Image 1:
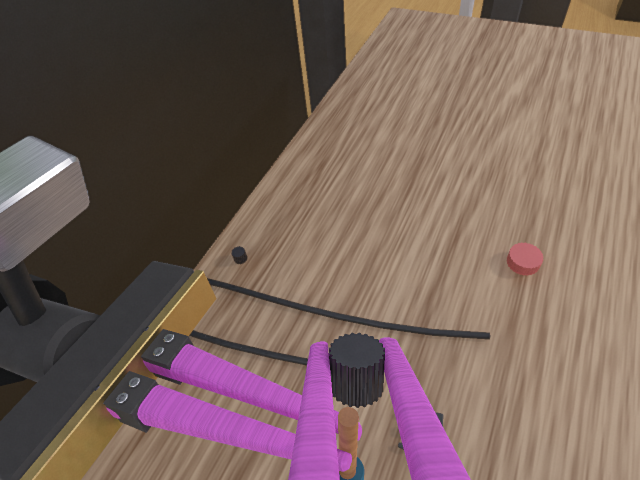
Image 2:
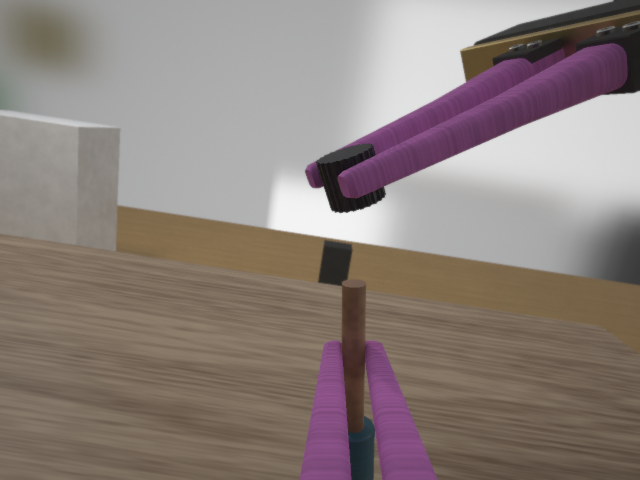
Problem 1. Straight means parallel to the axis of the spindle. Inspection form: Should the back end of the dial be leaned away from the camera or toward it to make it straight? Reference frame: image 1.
The back end should be leaned 18° toward the camera.
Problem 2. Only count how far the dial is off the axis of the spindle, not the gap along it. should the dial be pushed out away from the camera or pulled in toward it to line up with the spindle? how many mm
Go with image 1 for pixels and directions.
pushed out away from the camera, 2 mm
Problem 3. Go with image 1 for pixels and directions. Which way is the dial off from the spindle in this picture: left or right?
right
